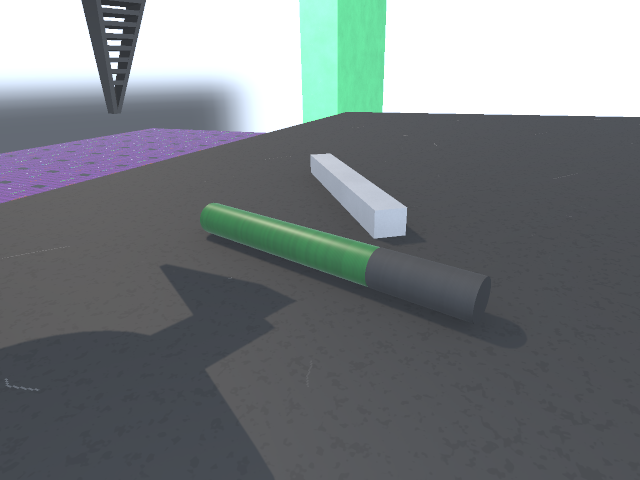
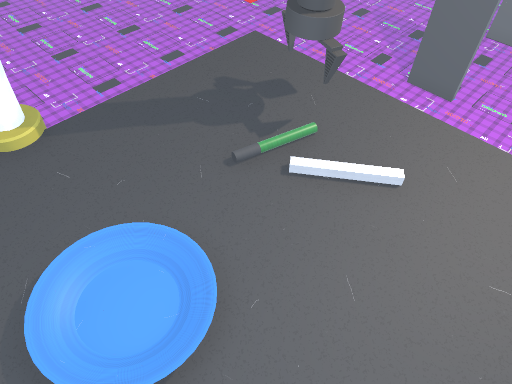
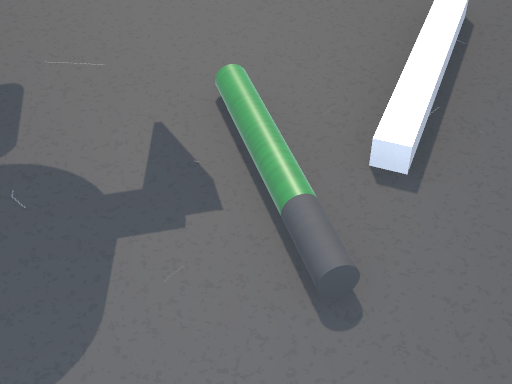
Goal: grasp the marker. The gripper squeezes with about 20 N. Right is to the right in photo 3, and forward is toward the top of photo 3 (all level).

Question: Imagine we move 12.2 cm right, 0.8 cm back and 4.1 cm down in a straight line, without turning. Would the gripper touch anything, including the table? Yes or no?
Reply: No
